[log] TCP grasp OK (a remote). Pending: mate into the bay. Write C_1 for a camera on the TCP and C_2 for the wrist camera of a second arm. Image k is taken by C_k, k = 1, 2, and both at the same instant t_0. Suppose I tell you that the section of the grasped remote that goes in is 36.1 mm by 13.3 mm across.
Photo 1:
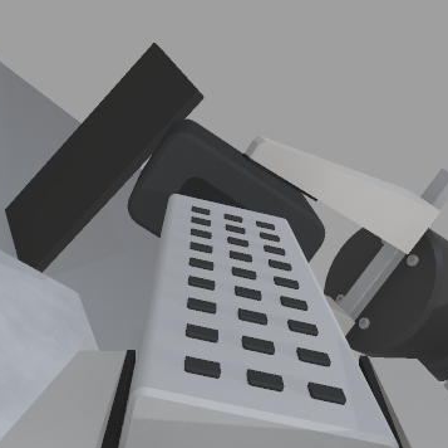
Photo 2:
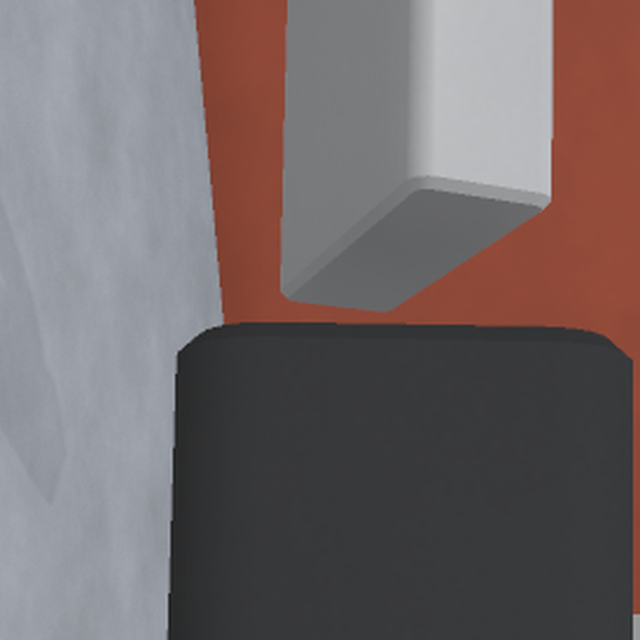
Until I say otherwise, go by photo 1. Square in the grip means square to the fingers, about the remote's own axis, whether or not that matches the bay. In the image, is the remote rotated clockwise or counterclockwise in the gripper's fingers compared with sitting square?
clockwise

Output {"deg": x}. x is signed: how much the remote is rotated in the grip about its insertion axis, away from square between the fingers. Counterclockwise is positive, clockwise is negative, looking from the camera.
{"deg": -12.3}

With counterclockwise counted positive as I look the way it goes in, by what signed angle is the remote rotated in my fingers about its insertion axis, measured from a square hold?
-12.3°

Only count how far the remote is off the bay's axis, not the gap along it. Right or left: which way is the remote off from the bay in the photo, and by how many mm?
Left, 2 mm

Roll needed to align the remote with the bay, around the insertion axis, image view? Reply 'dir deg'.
cw 20.2

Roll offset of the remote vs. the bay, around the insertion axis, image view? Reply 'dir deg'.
ccw 20.2

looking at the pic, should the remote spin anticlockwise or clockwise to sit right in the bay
clockwise

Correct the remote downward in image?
Yes

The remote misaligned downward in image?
No

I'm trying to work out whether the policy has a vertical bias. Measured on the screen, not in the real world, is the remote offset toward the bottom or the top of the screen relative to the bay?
Top
